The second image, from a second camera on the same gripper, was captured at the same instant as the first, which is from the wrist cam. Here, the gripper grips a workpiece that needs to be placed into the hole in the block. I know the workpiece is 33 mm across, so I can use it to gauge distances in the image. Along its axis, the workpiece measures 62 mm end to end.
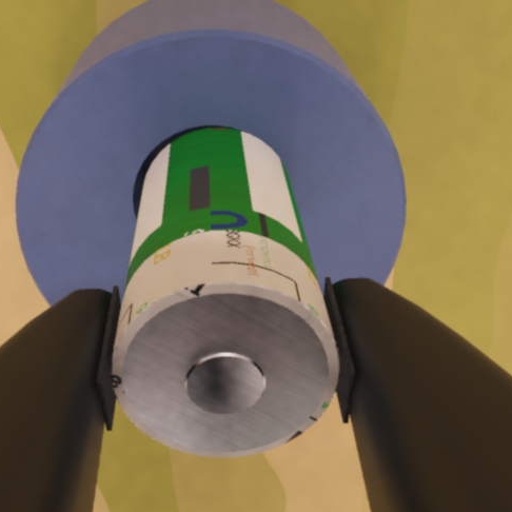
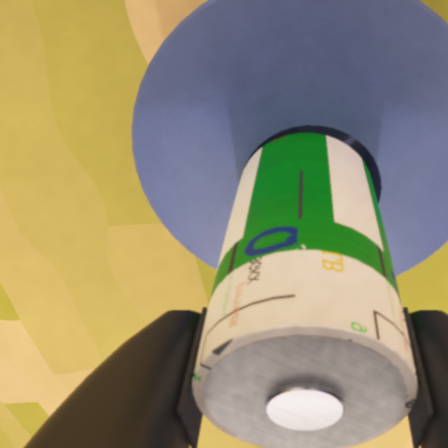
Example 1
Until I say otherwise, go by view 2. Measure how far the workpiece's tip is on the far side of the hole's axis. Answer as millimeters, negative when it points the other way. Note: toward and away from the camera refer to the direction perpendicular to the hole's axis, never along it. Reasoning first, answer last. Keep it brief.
View 2: tip at [306, 193], hole at [311, 190]
View 1: tip at [216, 200], hole at [211, 202]
Let g be the gap along the axis, d the offset away from view 2's camera, and s the offset to the right in view 2
s ≈ -1.2 mm
In view 2 it looks 0.6 mm out along the axis: 0.47 g + 0.88 d + 0.01 s = 0.6
In view 1 it looks -0.4 mm out along the axis: 0.43 g - 0.9 d + 0.04 s = -0.4
Solving: g = 0.3 mm, d = 0.5 mm
Final answer: 0.5

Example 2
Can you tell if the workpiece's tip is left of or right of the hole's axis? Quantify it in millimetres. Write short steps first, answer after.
Tip at [306, 193], hole at [311, 190]
Gap along the axis ≈ 0.3 mm
Pushed straight in, it lands at [306, 192]
Its miss has a component of 5.1 px left
Scale that way ≈ 4.04 px/mm
Offset = 5.1 / 4.04 = 1.3 mm
Final answer: Left, 1.3 mm

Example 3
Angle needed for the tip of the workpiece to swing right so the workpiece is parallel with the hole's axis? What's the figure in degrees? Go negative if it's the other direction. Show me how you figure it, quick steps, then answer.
Tip at [306, 193]
50 mm back along its center line: [305, 346]
If it were straight, that would be at [306, 344]
The difference has a component of 1.6 px left
At about 6.22 px/mm, that's 1.6 / 6.22 = 0.3 mm
Its tail end leans asin(0.3 / 50) = 0° that way
Final answer: 0

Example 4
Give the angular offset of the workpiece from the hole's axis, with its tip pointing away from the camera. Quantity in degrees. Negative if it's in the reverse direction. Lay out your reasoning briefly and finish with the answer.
Tip at [306, 193]
50 mm back along its center line: [305, 346]
If it were straight, that would be at [306, 344]
The difference has a component of 1.8 px away from the camera
At about 4.09 px/mm, that's 1.8 / 4.09 = 0.4 mm
Its tail end leans asin(0.4 / 50) = 0° that way
Final answer: 0

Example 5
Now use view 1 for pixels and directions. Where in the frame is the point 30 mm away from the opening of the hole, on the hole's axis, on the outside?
[212, 273]

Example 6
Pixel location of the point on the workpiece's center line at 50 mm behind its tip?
[222, 334]

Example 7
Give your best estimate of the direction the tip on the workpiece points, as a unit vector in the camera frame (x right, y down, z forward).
[0.01, -0.57, 0.82]

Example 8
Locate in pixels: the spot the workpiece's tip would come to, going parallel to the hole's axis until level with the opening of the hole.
[216, 199]
